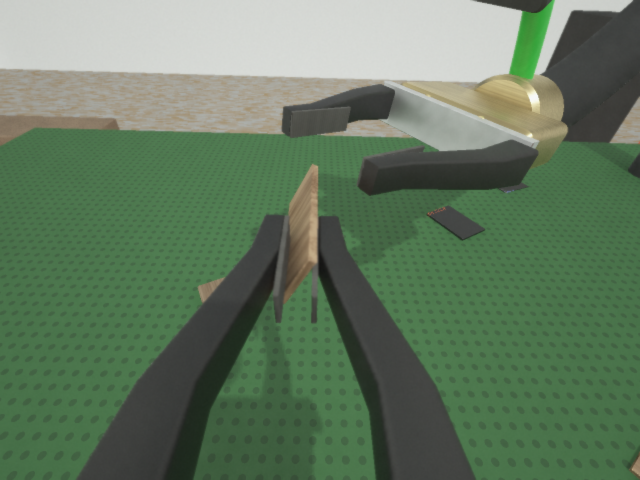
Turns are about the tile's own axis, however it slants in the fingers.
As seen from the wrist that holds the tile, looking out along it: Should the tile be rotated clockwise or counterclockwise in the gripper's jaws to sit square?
Counterclockwise

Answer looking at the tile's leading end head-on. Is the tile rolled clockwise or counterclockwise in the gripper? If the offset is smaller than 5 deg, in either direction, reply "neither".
Counterclockwise

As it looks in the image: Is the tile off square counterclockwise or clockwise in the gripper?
Clockwise

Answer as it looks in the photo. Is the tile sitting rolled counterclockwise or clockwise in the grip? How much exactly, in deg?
Clockwise, 26.6 deg
